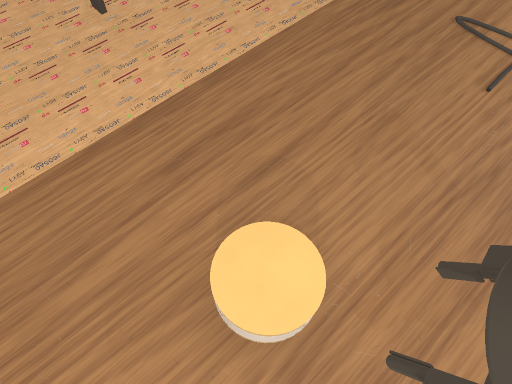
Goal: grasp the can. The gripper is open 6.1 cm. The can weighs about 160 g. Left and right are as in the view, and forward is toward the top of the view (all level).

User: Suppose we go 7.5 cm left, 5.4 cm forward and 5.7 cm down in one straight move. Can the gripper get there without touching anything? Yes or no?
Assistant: No
